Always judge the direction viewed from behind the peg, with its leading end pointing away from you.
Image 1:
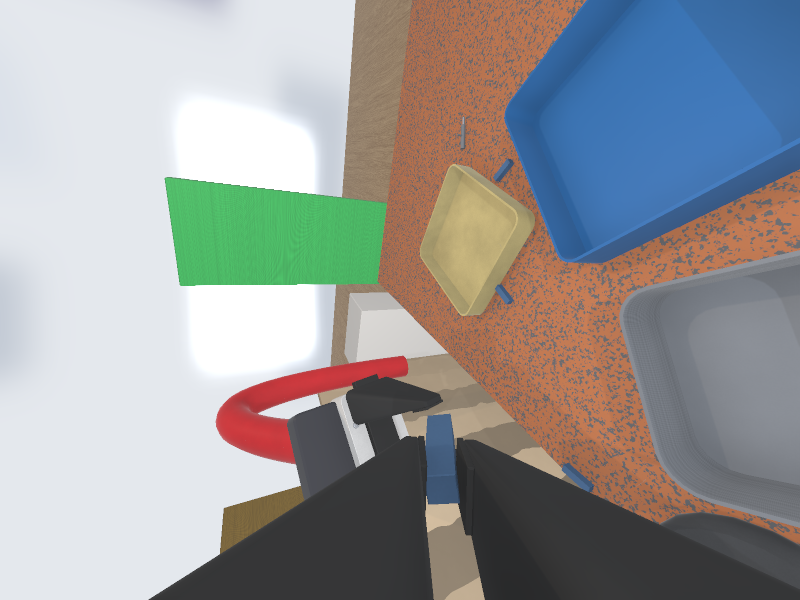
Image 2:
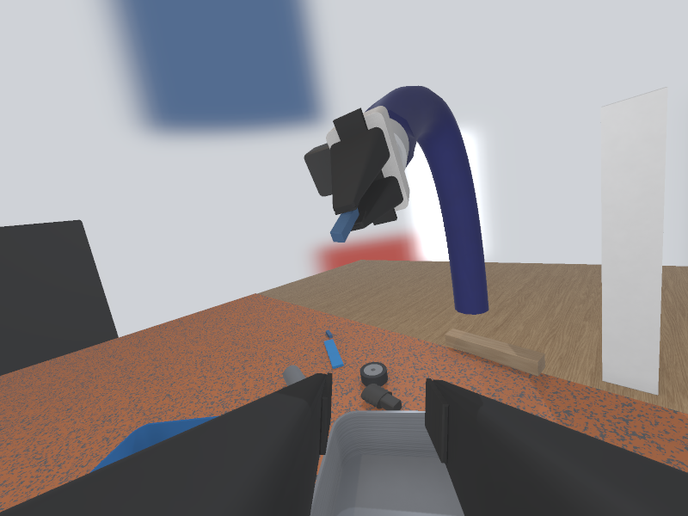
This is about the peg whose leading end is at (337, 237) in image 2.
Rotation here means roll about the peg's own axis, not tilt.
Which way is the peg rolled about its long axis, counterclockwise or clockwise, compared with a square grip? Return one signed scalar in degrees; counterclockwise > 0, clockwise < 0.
11

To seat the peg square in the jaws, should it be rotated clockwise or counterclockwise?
clockwise

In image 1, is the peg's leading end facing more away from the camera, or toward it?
away
